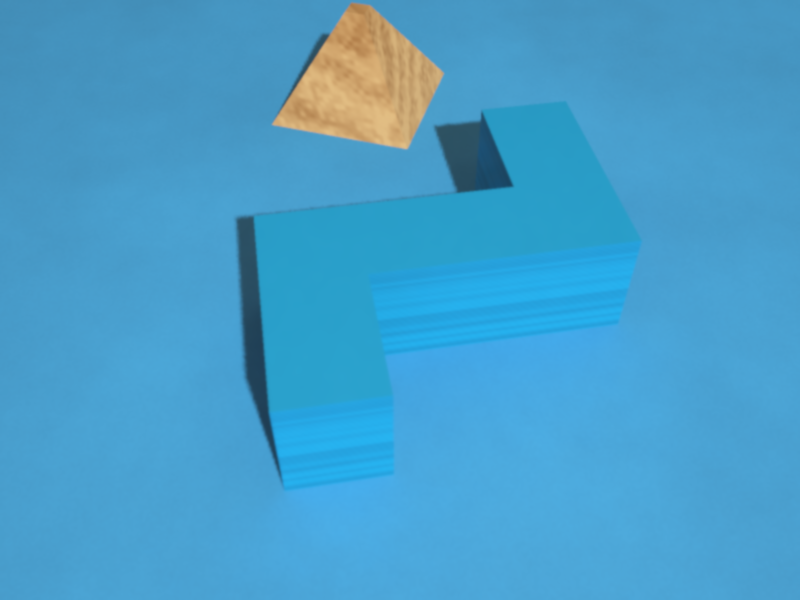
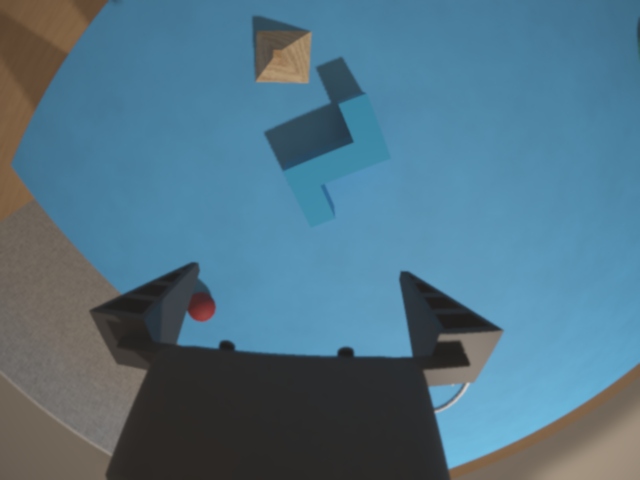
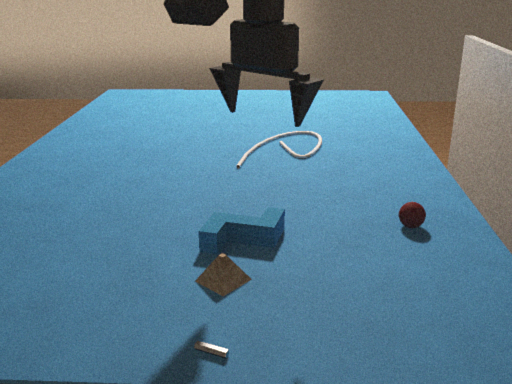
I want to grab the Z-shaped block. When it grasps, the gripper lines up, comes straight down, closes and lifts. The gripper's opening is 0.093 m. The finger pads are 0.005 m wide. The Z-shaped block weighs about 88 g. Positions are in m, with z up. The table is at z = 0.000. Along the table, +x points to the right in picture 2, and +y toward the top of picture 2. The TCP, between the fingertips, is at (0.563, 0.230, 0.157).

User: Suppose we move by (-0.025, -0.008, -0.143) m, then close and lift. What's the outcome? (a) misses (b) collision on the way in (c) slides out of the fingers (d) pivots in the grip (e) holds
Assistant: e

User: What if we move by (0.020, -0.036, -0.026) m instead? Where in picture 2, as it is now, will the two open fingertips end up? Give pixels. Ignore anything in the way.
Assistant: (258, 292) and (415, 297)

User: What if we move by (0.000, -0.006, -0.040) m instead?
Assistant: (222, 236) and (384, 242)

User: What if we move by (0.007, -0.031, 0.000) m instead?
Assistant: (224, 317) and (404, 323)

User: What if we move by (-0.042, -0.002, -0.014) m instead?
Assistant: (139, 252) and (308, 261)
